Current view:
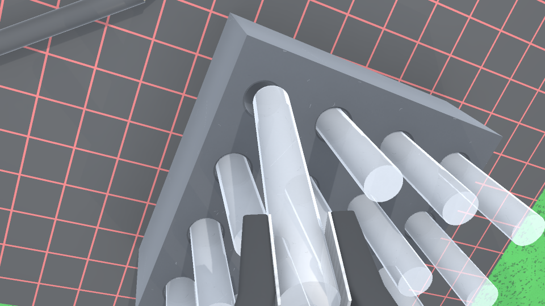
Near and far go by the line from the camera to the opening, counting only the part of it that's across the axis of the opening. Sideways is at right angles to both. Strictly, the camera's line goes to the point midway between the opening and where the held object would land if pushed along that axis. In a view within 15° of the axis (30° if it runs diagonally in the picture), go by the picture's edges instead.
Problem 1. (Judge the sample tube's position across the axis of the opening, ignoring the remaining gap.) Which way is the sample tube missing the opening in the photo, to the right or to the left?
It's missing it to the right.
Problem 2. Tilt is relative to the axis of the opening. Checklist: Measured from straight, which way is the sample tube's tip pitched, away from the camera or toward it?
The tip is pitched 4° toward the camera.
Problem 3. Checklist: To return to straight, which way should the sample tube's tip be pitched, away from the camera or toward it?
The tip should be pitched 4° away from the camera.
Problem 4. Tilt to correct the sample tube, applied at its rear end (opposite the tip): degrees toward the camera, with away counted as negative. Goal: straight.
4°
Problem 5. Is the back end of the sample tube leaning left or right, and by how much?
Left, 9°
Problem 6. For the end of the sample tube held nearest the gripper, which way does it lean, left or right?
left
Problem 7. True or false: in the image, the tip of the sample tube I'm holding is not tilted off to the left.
True
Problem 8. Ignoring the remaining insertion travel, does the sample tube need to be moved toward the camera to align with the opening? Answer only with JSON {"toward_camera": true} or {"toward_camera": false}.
{"toward_camera": false}
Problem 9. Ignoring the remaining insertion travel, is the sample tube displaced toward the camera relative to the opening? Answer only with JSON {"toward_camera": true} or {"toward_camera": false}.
{"toward_camera": true}
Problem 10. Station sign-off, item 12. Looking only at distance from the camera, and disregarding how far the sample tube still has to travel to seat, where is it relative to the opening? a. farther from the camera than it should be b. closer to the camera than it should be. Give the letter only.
b
